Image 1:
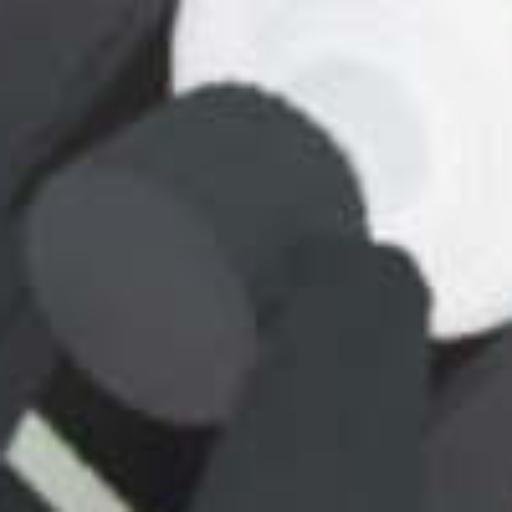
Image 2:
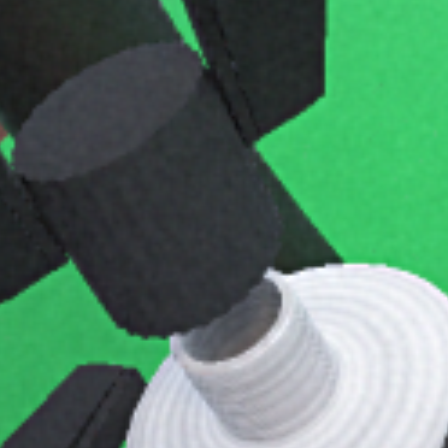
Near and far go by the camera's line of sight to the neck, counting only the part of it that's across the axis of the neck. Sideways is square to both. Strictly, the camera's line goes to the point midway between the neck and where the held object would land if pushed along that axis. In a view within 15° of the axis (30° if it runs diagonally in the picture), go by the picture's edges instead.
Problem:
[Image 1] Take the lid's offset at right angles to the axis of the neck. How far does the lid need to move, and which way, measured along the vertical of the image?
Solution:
1 mm toward the bottom
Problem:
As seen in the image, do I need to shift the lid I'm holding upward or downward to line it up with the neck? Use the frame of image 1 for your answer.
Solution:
downward
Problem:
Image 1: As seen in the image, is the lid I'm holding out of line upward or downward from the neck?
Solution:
upward
